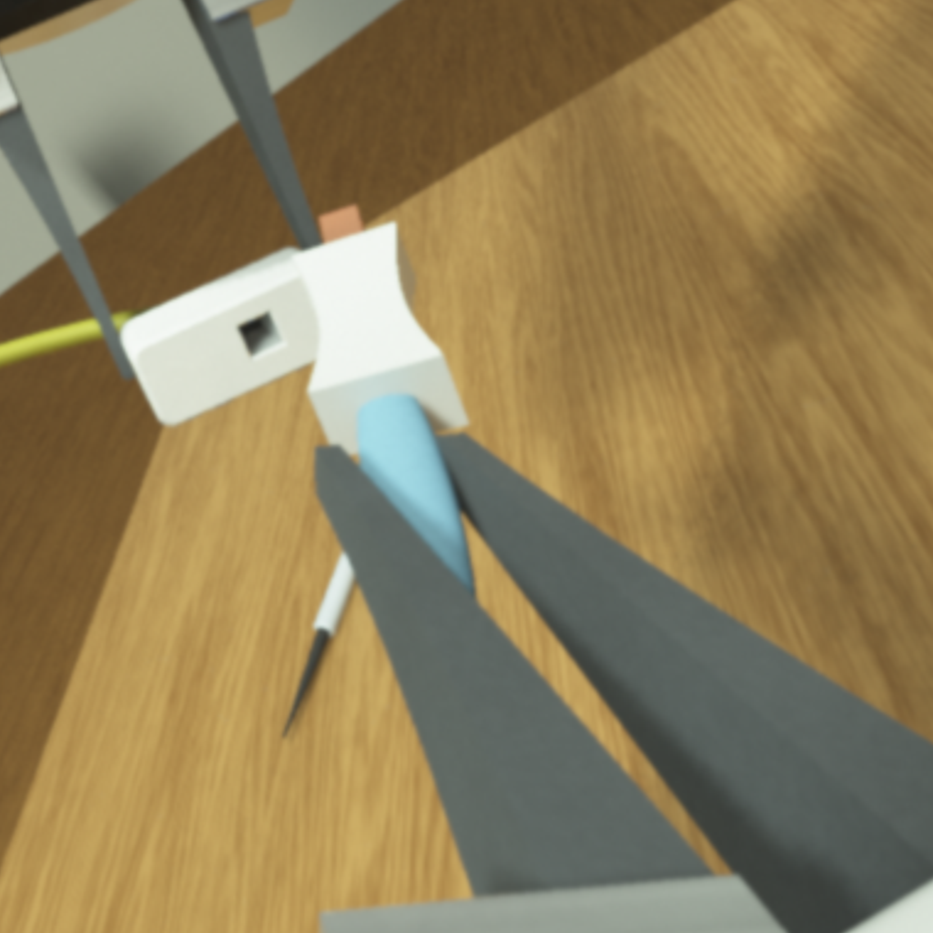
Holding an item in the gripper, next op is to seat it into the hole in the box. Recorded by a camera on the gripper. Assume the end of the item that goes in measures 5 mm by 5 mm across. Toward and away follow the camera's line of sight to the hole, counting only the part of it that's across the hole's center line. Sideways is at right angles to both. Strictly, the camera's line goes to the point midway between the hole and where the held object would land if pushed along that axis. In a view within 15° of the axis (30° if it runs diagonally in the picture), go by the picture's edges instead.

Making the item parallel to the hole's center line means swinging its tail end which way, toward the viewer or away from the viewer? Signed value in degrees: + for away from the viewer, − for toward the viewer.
2
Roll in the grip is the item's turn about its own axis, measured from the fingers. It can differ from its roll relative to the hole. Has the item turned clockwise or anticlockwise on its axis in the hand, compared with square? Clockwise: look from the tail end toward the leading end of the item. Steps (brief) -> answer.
Across its leading end, its midline runs from (325, 232) to (361, 220)
Square in the fingers, that would run from (324, 226) to (362, 225)
So it's rolled about 20° anticlockwise
=> Anticlockwise
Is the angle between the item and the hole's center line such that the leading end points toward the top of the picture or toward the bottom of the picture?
Up
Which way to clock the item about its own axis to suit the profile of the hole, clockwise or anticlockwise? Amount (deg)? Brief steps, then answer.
Across its leading end, its midline runs from (325, 232) to (361, 220)
Matched to the hole, that would run from (325, 232) to (361, 219)
So it's rolled about 1° clockwise
=> 1 degree anticlockwise
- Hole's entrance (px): (261, 335)
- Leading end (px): (343, 226)
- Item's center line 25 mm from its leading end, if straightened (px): (415, 250)
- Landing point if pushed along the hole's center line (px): (297, 210)
